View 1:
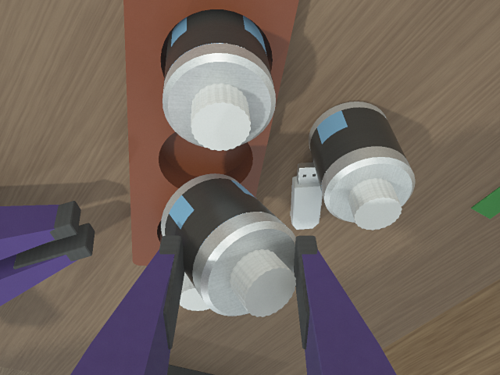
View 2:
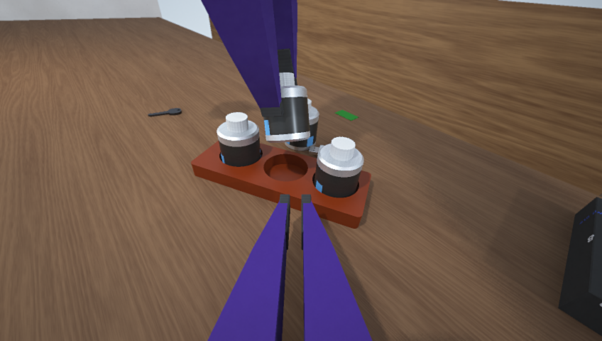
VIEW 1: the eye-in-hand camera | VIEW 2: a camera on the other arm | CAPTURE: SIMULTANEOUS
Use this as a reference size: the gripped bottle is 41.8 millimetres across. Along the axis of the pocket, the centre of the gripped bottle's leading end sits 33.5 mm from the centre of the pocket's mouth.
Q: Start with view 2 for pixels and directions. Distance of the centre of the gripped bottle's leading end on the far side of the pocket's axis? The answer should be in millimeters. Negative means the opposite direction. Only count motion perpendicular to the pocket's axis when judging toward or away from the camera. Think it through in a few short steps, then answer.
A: View 2: leading end at (288, 140), pocket at (285, 166)
View 1: leading end at (204, 214), pocket at (206, 161)
Let g be the gap along the axis, d the offset away from view 2's camera, and s the offset to the right in view 2
s ≈ 1.8 mm
In view 2 it looks 25.2 mm out along the axis: 0.79 g + 0.62 d = 25.2
In view 1 it looks -1.3 mm across the axis (right is positive): 0.96 d + 0.29 s = -1.3
Solving: g = 33.4 mm, d = -1.9 mm
Final answer: -1.9

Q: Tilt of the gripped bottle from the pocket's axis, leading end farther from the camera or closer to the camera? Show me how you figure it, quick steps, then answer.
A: If it were straight, the gripped bottle would be seen about 58° from end-on
It's seen about 85° from end-on
Its tail end leans 85 - 58 = 27° farther from the camera, so its leading end points closer to the camera
Final answer: closer

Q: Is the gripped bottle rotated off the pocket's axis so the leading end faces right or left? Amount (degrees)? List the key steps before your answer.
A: Leading end at (288, 140)
50 mm back along its center line: (283, 84)
If it were straight, that would be at (290, 87)
The difference has a component of 7.2 px left
At about 1.17 px/mm, that's 7.2 / 1.17 = 6.2 mm
Its tail end leans asin(6.2 / 50) = 7° that way, so its leading end points right
Final answer: right, 7°
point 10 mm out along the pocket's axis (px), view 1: (206, 175)
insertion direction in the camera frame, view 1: [-0.08, -0.69, 0.72]
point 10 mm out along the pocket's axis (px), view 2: (286, 158)
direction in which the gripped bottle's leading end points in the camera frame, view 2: [0.08, 0.97, 0.22]
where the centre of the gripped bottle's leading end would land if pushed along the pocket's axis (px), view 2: (287, 167)
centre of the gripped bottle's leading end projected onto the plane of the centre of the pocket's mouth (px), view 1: (203, 165)

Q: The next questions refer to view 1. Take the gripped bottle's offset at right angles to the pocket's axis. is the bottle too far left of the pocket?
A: yes
